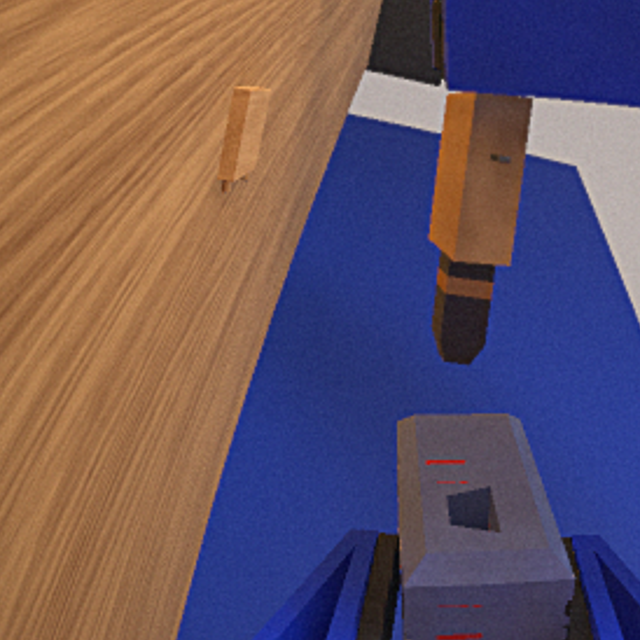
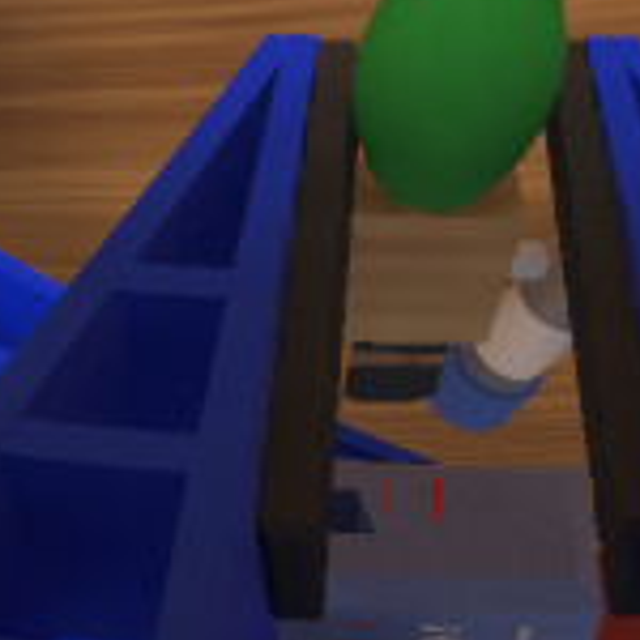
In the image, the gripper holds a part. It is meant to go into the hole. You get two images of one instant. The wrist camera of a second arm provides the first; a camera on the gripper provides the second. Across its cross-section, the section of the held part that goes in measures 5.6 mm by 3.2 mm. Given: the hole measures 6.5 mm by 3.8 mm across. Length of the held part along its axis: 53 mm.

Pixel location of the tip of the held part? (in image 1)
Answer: (452, 358)

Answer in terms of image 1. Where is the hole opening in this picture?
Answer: (471, 509)

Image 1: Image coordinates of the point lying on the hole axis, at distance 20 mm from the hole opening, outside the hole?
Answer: (482, 269)

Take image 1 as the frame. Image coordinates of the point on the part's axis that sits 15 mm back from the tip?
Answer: (477, 162)

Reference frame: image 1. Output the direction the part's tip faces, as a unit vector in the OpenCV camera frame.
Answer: [-0.13, 0.97, 0.19]

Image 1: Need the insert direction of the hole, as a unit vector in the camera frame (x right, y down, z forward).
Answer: [-0.05, 0.95, 0.32]

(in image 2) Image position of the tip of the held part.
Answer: (382, 391)

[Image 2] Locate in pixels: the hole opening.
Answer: (326, 509)

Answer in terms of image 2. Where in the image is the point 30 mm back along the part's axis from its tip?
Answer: (464, 51)

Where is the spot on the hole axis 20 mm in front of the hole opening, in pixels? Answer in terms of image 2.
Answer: (323, 320)

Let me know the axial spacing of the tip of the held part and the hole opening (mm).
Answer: 11.8 mm

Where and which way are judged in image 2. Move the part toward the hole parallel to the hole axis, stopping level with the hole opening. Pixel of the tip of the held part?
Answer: (379, 495)

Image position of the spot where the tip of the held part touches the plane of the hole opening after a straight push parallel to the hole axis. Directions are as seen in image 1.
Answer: (449, 486)

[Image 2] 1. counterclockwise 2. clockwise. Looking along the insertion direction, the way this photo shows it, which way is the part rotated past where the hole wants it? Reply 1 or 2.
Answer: 1

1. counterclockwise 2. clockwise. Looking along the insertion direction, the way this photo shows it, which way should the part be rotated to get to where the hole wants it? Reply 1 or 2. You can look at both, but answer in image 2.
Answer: 2

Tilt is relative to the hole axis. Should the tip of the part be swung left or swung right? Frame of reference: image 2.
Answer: It should be swung right.

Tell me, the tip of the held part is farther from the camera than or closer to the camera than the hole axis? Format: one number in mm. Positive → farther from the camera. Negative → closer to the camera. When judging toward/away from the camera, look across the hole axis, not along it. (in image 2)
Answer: 1.4

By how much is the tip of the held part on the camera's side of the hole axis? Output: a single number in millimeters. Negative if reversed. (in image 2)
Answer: -1.4

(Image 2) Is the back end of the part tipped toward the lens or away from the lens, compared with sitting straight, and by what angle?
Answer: Toward the lens, 6°

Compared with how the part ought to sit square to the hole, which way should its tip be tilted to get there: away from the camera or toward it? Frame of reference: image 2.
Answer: Toward it
